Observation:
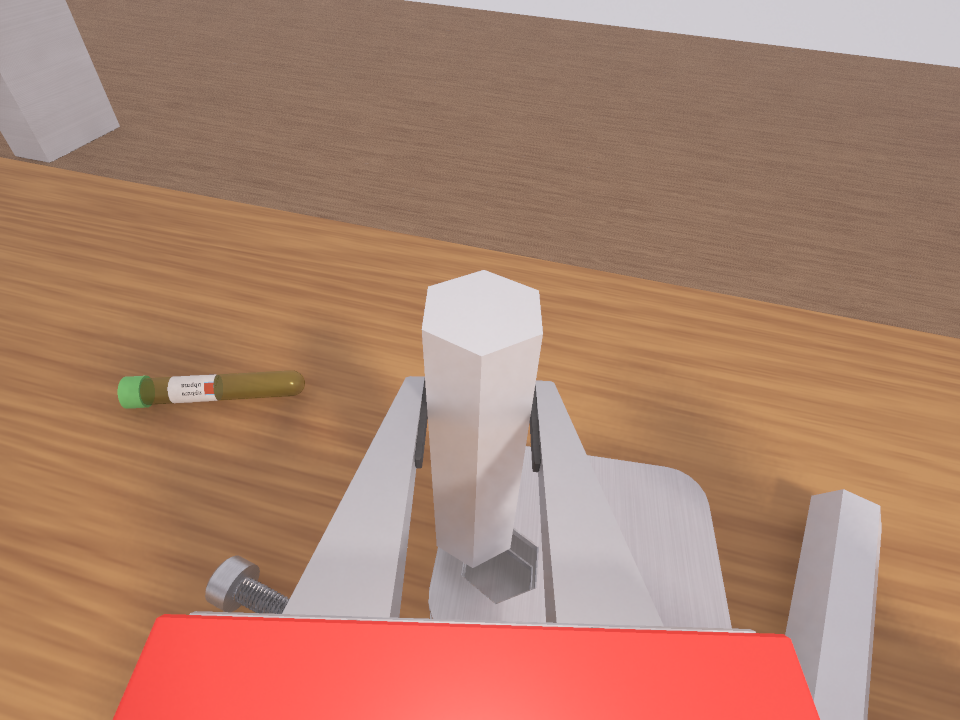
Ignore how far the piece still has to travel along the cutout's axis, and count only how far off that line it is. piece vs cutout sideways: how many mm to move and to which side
11 mm, right
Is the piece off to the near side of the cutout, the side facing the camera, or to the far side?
far
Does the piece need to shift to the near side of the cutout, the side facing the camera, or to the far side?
near
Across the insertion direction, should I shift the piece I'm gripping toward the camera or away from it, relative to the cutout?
I should shift it toward the camera.
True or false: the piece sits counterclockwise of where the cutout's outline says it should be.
True.
